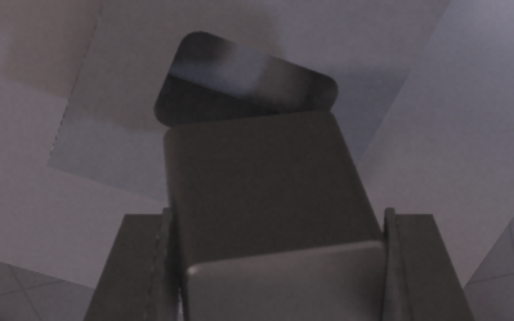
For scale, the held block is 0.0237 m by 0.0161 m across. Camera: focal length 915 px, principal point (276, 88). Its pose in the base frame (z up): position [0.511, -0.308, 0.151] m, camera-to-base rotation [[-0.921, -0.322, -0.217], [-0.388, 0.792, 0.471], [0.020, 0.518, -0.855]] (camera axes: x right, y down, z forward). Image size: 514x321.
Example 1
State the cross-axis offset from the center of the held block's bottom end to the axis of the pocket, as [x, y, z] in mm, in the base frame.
[1.2, -0.8, 0.0]
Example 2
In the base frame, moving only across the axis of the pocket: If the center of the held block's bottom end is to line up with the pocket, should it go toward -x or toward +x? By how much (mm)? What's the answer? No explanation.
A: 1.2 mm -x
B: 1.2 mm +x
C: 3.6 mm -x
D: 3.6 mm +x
B
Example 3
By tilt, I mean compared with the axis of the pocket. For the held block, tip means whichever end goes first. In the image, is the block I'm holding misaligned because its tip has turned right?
No
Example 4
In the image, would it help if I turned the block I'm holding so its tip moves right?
Yes
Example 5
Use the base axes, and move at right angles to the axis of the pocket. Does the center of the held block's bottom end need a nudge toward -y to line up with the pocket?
Yes
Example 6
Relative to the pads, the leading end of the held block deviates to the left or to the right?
Left
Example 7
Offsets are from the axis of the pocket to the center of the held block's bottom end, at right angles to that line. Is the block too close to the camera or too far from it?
Too far
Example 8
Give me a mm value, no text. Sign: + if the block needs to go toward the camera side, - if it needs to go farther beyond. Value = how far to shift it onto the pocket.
1.2
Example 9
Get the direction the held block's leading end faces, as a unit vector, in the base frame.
[0.18, 0.01, -0.98]
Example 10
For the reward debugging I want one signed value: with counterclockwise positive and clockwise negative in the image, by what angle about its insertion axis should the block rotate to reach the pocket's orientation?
-23°
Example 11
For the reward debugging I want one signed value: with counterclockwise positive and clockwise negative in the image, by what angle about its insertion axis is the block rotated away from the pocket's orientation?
23°
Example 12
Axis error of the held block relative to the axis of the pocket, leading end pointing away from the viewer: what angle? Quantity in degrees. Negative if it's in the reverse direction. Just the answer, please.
-3
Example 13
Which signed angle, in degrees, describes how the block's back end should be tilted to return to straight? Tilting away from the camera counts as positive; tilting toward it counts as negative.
-3°
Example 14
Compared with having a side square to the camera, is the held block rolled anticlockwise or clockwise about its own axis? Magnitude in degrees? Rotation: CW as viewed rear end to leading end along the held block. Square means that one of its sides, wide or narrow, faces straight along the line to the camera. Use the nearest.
Clockwise, 11 degrees
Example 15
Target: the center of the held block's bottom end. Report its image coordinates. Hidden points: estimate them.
(250, 162)
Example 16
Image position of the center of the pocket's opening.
(245, 101)
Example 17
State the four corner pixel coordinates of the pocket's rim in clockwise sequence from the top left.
(187, 25), (345, 82), (298, 169), (148, 120)
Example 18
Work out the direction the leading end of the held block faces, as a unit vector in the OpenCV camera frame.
[-0.19, -0.56, 0.81]
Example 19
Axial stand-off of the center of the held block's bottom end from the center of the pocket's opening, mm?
14.1 mm
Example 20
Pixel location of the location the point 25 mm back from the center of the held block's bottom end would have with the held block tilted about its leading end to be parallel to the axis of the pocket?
(249, 289)
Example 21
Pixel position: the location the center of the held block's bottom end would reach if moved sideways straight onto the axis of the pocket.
(244, 155)
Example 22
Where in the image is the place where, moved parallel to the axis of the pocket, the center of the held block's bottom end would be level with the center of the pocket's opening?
(251, 107)
